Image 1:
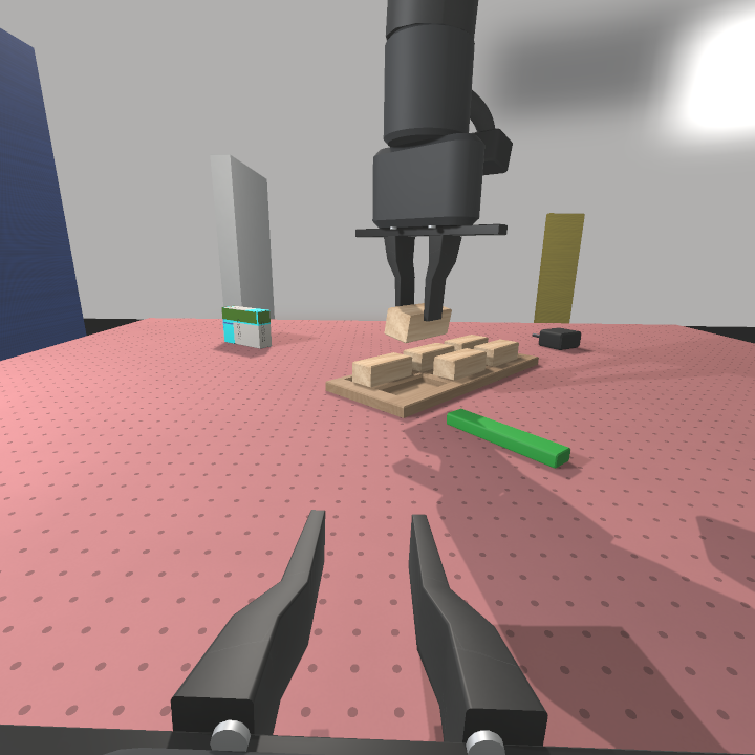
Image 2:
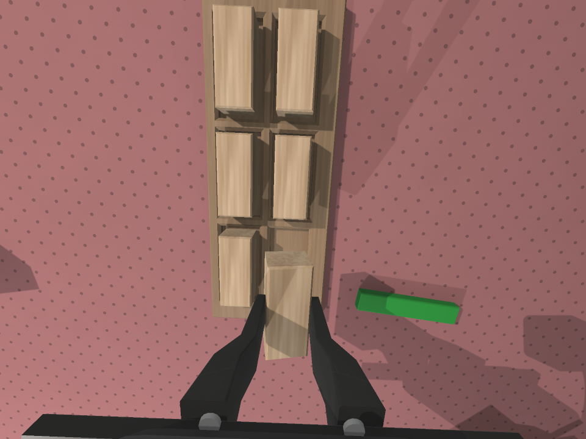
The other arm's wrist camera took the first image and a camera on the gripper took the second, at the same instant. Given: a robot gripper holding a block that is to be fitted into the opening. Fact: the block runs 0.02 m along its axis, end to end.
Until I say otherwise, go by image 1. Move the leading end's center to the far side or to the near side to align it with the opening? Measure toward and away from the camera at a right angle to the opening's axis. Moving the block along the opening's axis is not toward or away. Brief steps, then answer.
Image 1: leading end at [416, 334], opening at [414, 384]
Image 2: leading end at [283, 292], opening at [288, 266]
Let g be the gap along the axis, d the offset away from image 1's camera, and s the offset to the right in image 1
s ≈ -0.3 mm
In image 1 it looks 38.1 mm out along the axis: 0.95 g + 0.3 d = 38.1
In image 2 it looks 14.3 mm out along the axis: 0.41 g - 0.71 d - 0.58 s = 14.3
Solving: g = 39.2 mm, d = 2.8 mm
So: near side
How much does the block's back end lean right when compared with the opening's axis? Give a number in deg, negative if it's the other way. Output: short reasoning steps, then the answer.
Leading end at [416, 334]
20 mm back along its center line: [421, 308]
If it were straight, that would be at [417, 307]
The difference has a component of 3.6 px right
At about 1.35 px/mm, that's 3.6 / 1.35 = 2.7 mm
Its back end leans asin(2.7 / 20) = 8° that way, so its leading end points left
So: 8
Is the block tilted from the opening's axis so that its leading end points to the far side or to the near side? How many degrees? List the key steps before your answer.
If it were straight, the block would be seen about 79° from end-on
It's seen about 73° from end-on
Its back end leans 79 - 73 = 6° to the near side, so its leading end points to the far side
So: far side, 6°
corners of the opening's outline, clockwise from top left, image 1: [377, 388], [423, 374], [449, 381], [404, 396]
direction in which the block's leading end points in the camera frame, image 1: [-0.14, 0.90, 0.41]
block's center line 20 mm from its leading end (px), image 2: [289, 315]
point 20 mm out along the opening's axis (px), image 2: [287, 279]
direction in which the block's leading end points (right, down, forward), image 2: [-0.18, -0.24, 0.96]
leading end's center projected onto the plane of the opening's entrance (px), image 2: [285, 264]
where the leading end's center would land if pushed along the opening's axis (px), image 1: [414, 383]
